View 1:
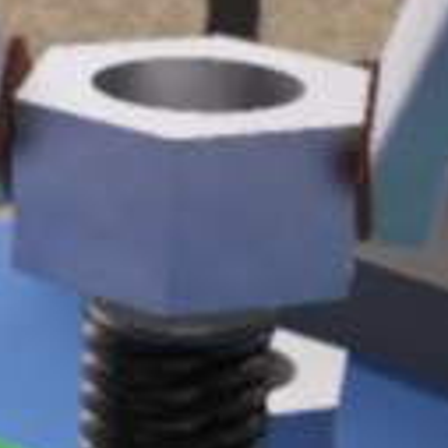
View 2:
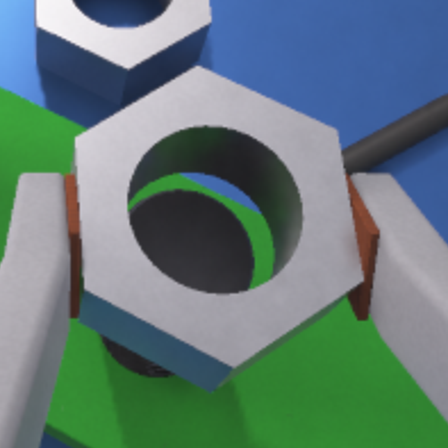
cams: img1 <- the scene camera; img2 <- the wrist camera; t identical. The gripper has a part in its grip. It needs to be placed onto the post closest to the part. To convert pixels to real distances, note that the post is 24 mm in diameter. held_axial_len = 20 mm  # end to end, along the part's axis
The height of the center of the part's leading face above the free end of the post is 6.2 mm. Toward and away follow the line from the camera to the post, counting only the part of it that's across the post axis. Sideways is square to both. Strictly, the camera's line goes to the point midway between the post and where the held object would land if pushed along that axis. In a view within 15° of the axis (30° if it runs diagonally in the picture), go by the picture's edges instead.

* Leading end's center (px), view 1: (189, 252)
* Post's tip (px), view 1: (180, 299)
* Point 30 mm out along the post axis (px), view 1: (193, 52)
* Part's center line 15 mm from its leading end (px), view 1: (195, 129)
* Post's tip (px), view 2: (184, 255)
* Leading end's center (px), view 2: (194, 247)
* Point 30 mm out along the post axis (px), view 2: (212, 195)
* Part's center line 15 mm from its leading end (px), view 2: (209, 218)
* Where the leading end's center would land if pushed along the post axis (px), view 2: (189, 257)
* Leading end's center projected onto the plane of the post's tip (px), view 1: (186, 301)
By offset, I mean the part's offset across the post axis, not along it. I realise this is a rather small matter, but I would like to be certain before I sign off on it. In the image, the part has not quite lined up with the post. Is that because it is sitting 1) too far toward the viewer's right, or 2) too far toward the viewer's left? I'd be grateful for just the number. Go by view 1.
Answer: 1
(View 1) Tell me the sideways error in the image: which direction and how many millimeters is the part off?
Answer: Right, 0.8 mm
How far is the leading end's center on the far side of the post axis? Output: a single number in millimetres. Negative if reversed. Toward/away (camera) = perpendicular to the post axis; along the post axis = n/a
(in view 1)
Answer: -0.6
